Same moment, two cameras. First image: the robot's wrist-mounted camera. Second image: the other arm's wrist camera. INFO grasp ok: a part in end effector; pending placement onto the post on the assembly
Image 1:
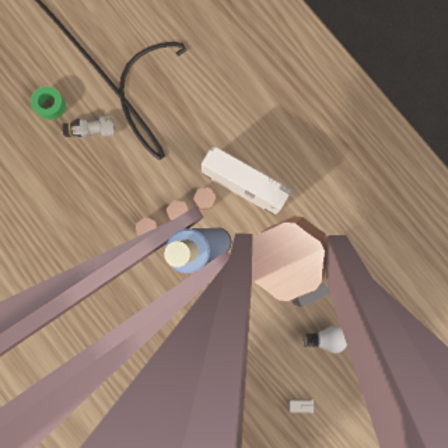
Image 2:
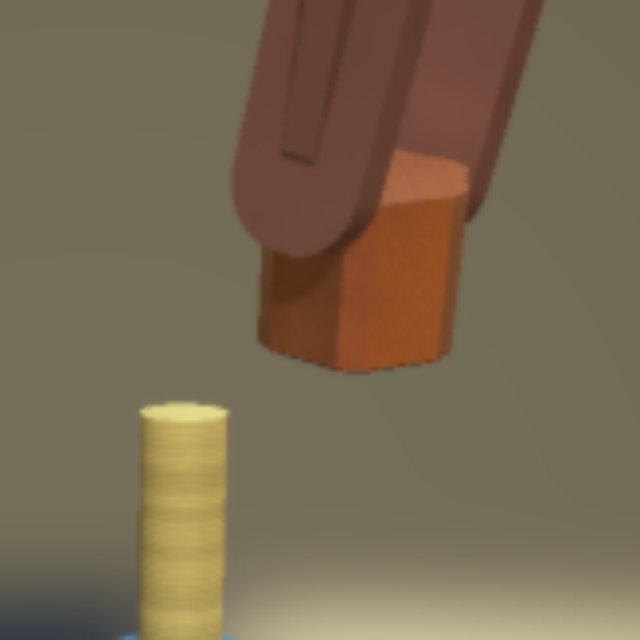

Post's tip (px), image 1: (177, 254)
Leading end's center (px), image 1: (295, 251)
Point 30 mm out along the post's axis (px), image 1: (155, 260)
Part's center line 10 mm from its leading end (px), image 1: (289, 258)
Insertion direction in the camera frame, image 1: [0.03, 0.07, 1.00]
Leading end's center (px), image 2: (354, 335)
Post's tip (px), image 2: (183, 412)
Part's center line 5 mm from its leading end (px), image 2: (358, 282)
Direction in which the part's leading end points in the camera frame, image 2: [0.01, 0.86, 0.50]
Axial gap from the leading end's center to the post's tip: 2.1 mm
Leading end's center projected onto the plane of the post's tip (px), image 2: (353, 358)
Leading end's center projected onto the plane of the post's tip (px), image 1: (294, 251)

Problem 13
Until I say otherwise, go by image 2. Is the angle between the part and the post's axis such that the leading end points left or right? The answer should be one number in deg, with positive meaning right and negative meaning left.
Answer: -1

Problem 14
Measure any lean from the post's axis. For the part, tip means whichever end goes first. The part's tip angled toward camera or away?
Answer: away

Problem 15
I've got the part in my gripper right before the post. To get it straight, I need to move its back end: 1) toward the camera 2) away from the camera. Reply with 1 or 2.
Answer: 2

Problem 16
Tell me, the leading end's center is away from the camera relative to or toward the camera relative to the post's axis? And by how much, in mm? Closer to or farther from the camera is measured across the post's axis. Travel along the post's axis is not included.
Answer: Away, 27.7 mm

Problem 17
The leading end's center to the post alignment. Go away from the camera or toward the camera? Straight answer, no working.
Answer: Toward

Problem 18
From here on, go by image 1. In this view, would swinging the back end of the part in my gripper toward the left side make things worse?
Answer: Yes
